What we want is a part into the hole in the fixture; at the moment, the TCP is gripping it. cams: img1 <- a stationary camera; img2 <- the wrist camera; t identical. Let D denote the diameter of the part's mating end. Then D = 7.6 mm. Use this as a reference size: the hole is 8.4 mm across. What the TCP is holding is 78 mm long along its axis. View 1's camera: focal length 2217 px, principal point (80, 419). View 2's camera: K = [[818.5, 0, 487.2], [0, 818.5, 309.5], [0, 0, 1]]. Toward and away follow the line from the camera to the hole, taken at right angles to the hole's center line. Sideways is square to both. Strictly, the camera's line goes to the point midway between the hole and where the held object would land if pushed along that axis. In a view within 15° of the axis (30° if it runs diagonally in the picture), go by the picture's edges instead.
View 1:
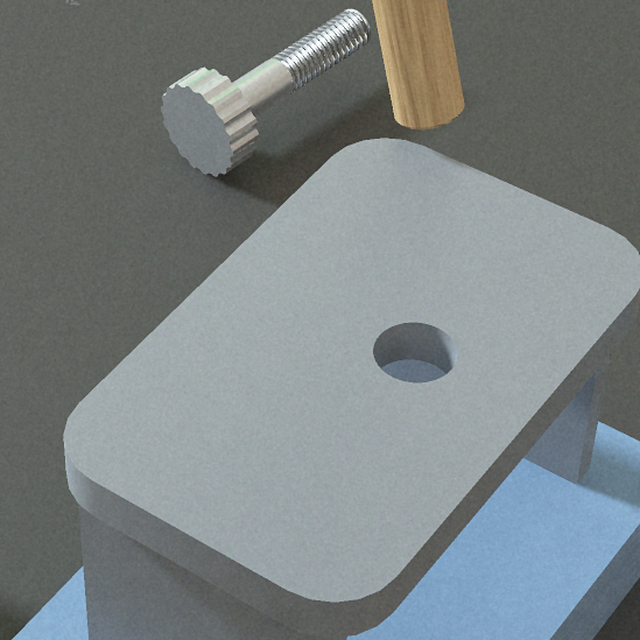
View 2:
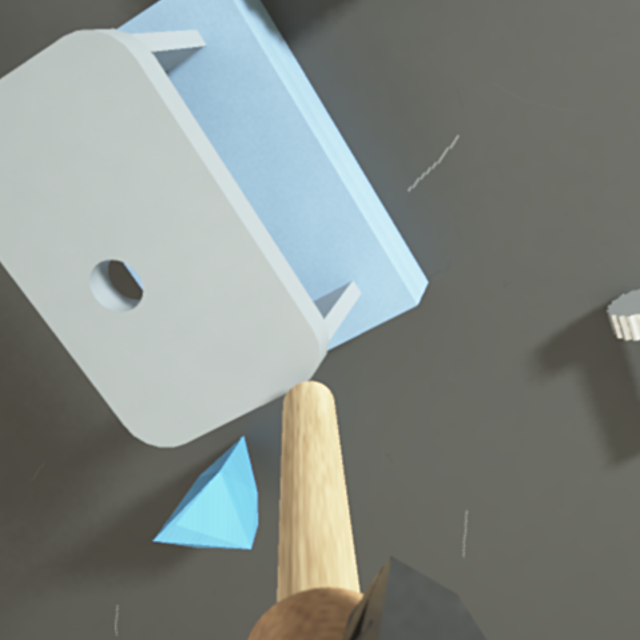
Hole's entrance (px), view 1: (415, 352)
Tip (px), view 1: (430, 115)
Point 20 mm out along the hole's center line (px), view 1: (429, 203)
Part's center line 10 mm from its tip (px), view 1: (415, 32)
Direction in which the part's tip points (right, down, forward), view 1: [0.25, 0.81, 0.54]
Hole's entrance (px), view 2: (116, 285)
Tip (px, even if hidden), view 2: (308, 403)
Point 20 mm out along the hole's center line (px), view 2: (38, 335)
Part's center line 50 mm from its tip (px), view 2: (318, 589)
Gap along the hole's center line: 0.0022 m
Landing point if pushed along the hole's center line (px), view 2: (312, 397)
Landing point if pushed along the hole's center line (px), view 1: (429, 130)

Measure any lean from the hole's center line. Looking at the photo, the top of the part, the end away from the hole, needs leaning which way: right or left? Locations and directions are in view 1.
right

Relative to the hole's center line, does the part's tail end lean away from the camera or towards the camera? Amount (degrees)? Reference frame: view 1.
Away, 12.1 degrees

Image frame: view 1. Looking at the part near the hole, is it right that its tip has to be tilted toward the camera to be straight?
No

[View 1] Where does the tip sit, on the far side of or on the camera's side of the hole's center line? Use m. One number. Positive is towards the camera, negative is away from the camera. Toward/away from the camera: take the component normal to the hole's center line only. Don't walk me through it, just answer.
-0.0339

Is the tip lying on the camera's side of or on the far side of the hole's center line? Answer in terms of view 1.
Far side
